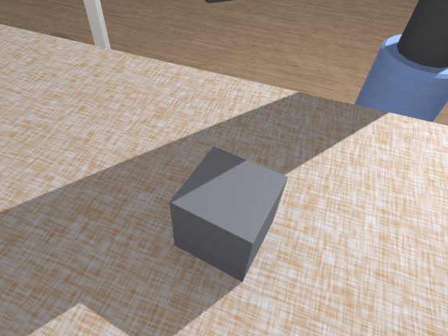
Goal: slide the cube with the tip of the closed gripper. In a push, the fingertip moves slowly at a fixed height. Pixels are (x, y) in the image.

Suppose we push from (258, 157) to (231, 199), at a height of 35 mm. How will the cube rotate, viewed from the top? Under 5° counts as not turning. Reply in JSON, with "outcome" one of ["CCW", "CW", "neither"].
{"outcome": "neither"}
